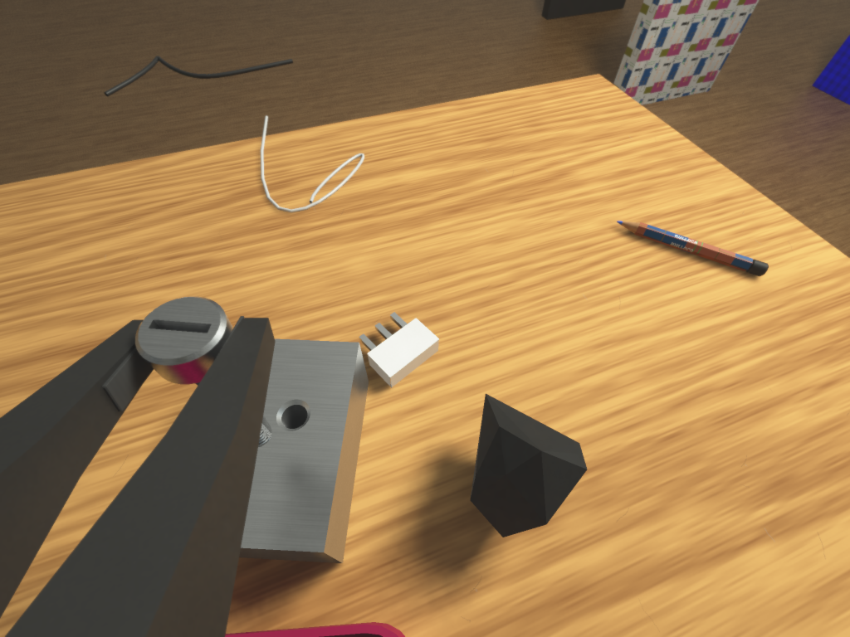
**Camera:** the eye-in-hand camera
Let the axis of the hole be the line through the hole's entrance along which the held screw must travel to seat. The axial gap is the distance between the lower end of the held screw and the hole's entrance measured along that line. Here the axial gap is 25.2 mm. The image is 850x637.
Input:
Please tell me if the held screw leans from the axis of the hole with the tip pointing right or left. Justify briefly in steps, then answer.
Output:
Tip at [258, 434]
50 mm back along its center line: [208, 366]
If it were straight, that would be at [194, 367]
The difference has a component of 13.5 px right
At about 3.84 px/mm, that's 13.5 / 3.84 = 3.5 mm
Its back end leans asin(3.5 / 50) = 4° that way, so its tip points left
=> left

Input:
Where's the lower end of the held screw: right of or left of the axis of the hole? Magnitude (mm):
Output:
2.8 mm left

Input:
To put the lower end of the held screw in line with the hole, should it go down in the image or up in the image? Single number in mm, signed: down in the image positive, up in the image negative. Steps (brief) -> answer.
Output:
Tip at [258, 434], hole at [293, 415]
Gap along the axis ≈ 25.2 mm
Pushed straight in, it lands at [278, 456]
Its miss has a component of 41.9 px down in the image
Scale that way ≈ 2.36 px/mm
Offset = 41.9 / 2.36 = 17.8 mm
=> -17.8

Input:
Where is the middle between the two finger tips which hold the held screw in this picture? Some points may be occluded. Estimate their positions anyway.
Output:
[207, 328]

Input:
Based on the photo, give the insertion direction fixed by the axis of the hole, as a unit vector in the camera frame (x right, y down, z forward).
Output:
[0.00, 0.58, 0.81]

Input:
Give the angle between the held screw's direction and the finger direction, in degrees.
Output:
72
